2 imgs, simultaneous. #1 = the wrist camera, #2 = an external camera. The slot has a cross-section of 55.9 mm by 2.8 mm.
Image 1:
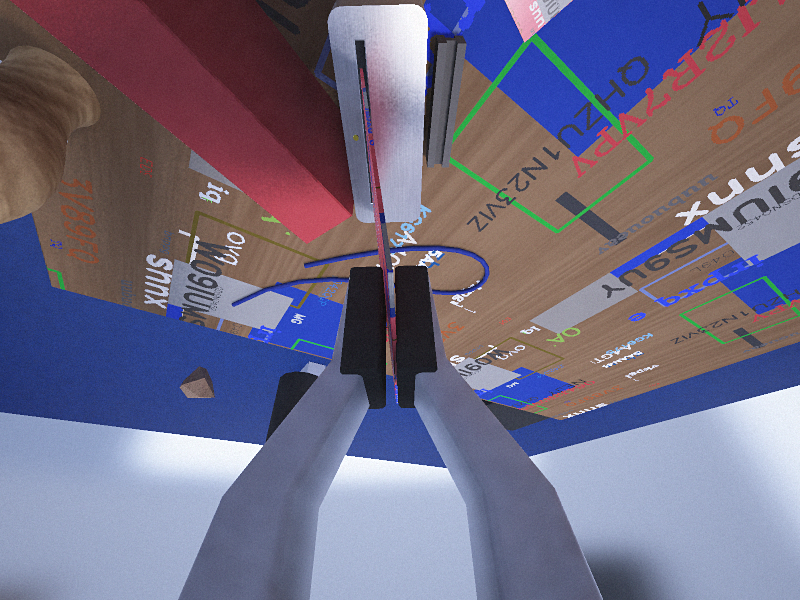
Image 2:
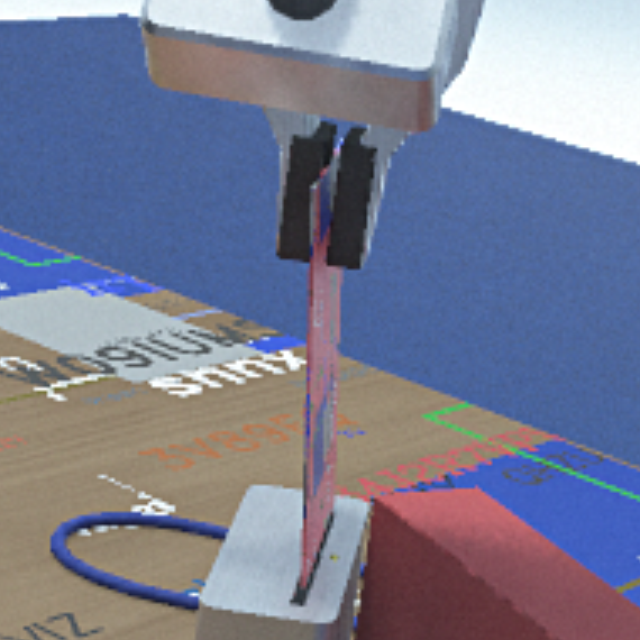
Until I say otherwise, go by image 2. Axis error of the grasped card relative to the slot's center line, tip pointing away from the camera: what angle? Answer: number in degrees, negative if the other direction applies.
-1

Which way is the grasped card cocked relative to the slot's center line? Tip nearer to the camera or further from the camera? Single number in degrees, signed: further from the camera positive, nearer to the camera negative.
-1

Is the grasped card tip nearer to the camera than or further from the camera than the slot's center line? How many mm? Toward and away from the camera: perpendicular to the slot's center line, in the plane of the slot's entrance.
5.6 mm further

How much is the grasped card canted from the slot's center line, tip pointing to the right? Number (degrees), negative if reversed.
6

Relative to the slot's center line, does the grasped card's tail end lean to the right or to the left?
left
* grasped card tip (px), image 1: (369, 153)
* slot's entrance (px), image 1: (368, 137)
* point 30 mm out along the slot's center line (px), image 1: (364, 183)
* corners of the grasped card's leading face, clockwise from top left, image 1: (360, 73), (363, 73), (375, 209), (373, 210)
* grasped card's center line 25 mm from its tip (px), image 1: (374, 192)
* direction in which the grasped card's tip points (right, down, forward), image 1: [-0.12, -0.78, 0.61]
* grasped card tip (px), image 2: (318, 543)
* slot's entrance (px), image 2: (314, 555)
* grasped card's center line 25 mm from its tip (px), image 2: (321, 435)
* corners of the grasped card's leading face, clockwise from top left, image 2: (330, 504), (334, 505), (305, 586), (301, 586)
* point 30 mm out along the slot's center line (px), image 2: (331, 425)
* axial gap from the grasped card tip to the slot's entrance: 0.5 mm
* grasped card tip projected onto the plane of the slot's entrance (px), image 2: (318, 546)
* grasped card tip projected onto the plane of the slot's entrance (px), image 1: (369, 152)
